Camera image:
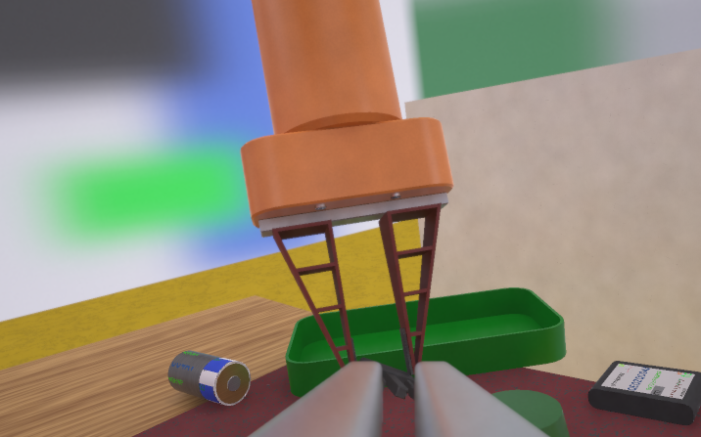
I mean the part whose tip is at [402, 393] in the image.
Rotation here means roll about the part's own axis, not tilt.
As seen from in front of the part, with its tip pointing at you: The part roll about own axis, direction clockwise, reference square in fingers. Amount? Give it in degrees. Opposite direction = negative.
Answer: 30.2
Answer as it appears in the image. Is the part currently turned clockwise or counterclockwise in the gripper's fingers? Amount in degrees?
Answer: 30.2° clockwise
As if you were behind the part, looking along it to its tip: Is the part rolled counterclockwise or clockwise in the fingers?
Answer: counterclockwise
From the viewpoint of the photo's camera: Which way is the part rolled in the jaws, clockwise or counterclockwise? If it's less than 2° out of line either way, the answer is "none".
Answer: clockwise
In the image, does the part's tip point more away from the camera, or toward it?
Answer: toward
